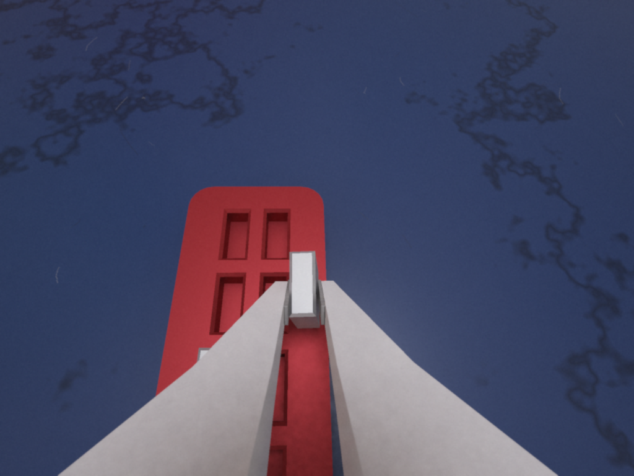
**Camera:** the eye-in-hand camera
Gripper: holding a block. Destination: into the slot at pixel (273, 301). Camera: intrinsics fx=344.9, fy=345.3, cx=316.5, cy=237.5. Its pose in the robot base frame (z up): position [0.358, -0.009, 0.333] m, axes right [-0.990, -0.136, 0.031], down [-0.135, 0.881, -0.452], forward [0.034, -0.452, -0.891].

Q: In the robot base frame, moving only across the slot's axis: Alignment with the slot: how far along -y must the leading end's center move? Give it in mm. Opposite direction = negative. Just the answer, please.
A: -1.8

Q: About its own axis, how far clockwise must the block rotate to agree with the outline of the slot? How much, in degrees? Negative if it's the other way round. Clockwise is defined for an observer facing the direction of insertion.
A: 0

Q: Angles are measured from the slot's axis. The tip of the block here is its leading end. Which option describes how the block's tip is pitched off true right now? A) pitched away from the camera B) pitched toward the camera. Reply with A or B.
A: A

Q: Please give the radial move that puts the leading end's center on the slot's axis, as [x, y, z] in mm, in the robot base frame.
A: [12.9, 1.8, 0.0]

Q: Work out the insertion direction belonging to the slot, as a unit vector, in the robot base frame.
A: [0.00, 0.00, -1.00]

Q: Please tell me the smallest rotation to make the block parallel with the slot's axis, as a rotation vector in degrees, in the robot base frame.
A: [5, -4, 0]

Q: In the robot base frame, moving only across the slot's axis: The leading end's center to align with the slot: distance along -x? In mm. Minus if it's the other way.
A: -12.9

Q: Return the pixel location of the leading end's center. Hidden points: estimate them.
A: x=308, y=300

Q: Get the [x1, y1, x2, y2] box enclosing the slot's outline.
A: [260, 275, 286, 330]

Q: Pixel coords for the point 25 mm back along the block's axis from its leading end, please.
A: x=302, y=283

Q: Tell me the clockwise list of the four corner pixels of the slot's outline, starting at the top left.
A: x=263, y=275, x=286, y=275, x=285, y=330, x=260, y=330

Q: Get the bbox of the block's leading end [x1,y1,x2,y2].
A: [300, 276, 317, 326]

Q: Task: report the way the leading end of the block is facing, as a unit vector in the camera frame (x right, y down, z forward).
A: [0.05, 0.38, 0.93]

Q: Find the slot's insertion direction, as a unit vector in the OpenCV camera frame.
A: [-0.03, 0.45, 0.89]

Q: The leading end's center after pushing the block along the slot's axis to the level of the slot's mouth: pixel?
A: x=308, y=302

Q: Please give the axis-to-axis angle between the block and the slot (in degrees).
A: 7°
